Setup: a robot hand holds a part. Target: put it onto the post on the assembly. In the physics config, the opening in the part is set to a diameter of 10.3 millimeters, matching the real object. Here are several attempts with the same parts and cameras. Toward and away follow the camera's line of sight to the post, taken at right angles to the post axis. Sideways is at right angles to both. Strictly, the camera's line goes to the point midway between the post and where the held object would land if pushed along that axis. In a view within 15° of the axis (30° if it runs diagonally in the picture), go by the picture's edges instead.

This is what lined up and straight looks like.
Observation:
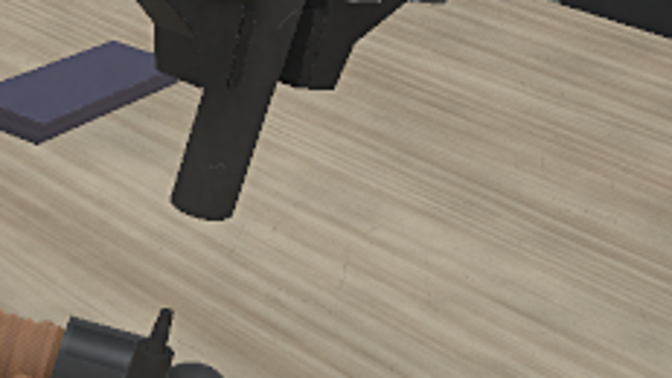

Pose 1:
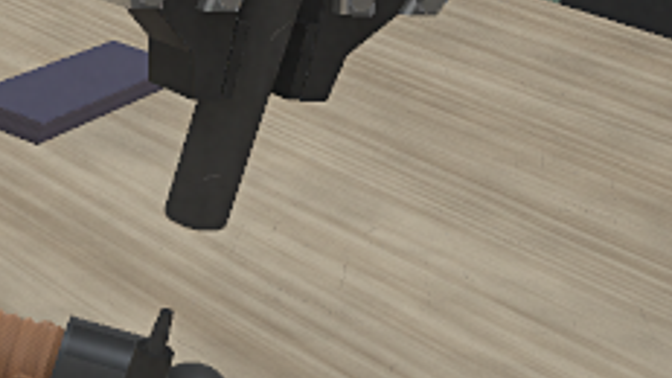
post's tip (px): (167, 311)
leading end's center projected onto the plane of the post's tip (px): (164, 310)

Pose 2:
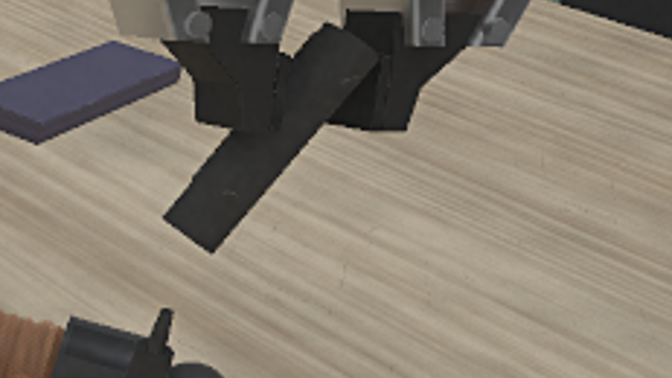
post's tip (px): (167, 311)
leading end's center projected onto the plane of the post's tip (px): (161, 313)
